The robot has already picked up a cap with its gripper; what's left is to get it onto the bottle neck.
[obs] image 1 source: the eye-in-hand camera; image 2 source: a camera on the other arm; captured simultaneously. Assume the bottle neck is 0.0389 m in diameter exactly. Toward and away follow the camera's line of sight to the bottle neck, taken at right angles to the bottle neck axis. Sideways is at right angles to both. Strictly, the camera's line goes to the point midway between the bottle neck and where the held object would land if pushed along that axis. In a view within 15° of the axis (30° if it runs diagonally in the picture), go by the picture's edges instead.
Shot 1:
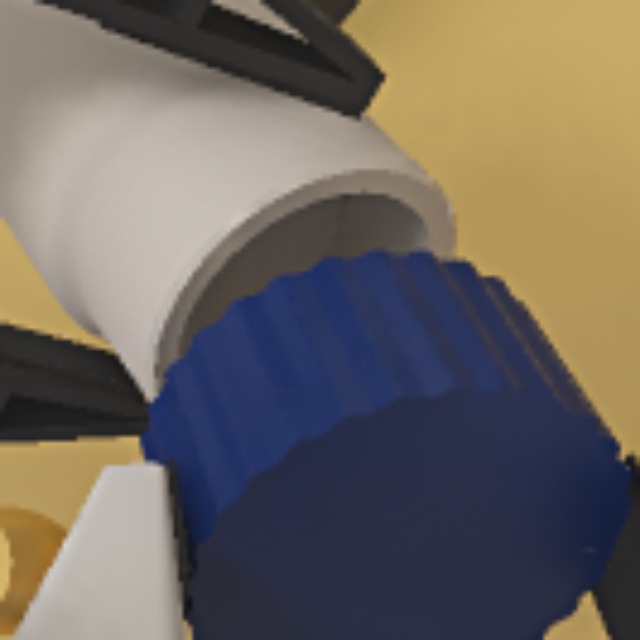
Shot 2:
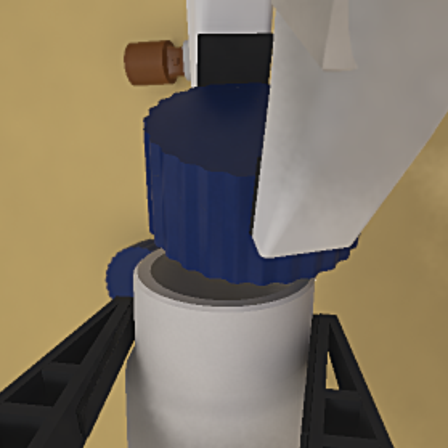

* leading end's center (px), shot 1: (338, 423)
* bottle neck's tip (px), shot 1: (305, 317)
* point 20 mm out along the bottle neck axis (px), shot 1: (403, 433)
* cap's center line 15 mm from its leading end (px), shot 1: (382, 516)
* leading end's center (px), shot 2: (256, 218)
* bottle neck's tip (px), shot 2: (225, 267)
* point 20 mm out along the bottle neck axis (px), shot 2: (228, 178)
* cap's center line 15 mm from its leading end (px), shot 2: (259, 156)
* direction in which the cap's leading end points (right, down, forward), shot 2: [-0.08, 0.85, 0.53]
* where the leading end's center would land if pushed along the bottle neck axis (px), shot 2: (254, 266)
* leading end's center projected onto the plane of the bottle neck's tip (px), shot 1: (289, 361)

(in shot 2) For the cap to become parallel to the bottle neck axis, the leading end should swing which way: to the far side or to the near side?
near side

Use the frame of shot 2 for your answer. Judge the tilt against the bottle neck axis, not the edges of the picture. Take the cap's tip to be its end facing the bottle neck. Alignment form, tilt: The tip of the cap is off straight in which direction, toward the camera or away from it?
The tip is off straight by 14° away from the camera.

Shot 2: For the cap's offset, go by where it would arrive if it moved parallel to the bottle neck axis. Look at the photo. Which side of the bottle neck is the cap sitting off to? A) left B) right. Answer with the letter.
B

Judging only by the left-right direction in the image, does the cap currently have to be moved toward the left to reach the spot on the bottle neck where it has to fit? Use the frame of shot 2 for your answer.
Yes

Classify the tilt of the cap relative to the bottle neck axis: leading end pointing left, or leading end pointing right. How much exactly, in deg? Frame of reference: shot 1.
9 degrees right

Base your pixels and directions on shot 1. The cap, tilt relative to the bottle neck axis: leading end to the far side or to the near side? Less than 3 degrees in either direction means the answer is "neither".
far side

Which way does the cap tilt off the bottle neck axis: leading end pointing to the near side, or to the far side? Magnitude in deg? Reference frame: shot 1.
11 degrees to the far side
